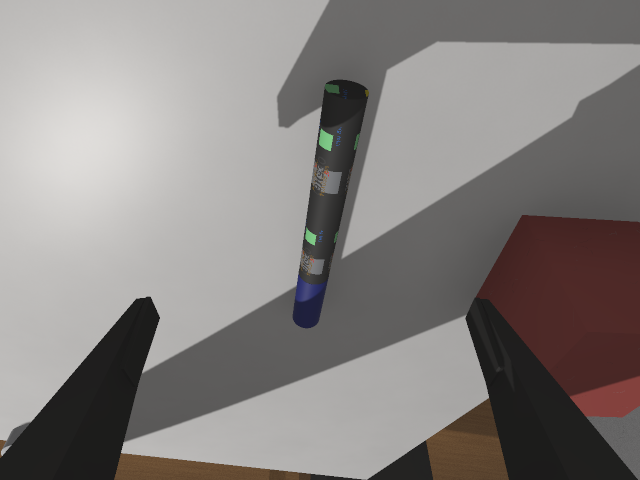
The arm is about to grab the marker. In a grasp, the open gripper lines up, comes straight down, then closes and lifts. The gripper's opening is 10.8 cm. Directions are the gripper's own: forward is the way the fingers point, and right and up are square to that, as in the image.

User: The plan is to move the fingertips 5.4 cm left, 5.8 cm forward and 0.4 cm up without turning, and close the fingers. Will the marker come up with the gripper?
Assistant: No.

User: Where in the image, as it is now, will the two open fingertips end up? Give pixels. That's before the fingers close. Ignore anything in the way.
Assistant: [66, 192] and [313, 193]

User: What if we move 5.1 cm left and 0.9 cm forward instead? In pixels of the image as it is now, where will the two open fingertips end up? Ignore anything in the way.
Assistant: [20, 285] and [322, 286]

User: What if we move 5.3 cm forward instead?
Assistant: [190, 208] and [436, 209]

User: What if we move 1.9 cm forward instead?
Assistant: [170, 266] and [455, 267]

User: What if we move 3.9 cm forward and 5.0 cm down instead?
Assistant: [205, 302] and [421, 303]

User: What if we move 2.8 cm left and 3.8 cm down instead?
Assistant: [110, 362] and [375, 362]

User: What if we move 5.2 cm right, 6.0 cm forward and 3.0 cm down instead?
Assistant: [309, 245] and [523, 246]

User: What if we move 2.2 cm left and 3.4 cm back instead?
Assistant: [42, 406] and [425, 406]
